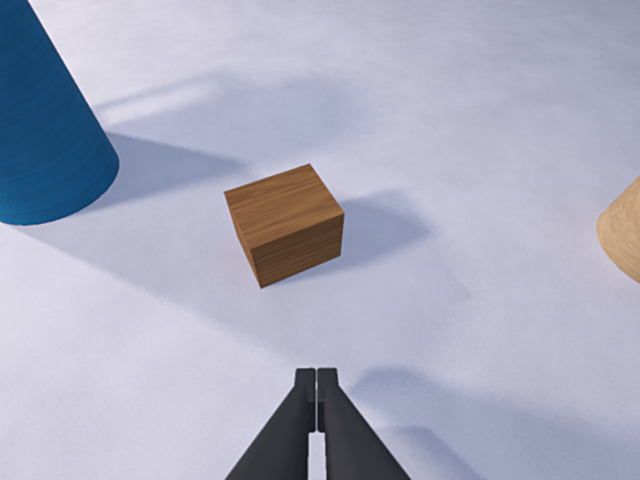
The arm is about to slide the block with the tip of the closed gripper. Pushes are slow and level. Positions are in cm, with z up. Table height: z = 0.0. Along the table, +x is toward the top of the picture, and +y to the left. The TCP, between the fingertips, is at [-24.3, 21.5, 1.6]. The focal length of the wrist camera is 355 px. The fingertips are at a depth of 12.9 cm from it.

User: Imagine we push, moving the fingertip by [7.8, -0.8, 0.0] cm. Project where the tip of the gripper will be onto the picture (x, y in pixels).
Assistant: [334, 217]

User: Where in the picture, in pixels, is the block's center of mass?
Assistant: [285, 225]

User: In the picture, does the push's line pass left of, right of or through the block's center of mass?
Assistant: Right of it

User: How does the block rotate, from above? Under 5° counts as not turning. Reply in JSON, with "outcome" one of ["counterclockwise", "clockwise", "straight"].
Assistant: {"outcome": "counterclockwise"}

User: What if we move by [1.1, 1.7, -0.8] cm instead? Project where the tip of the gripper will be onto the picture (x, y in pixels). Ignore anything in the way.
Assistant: [273, 358]

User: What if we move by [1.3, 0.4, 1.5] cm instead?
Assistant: [304, 330]

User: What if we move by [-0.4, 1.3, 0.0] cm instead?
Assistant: [279, 394]
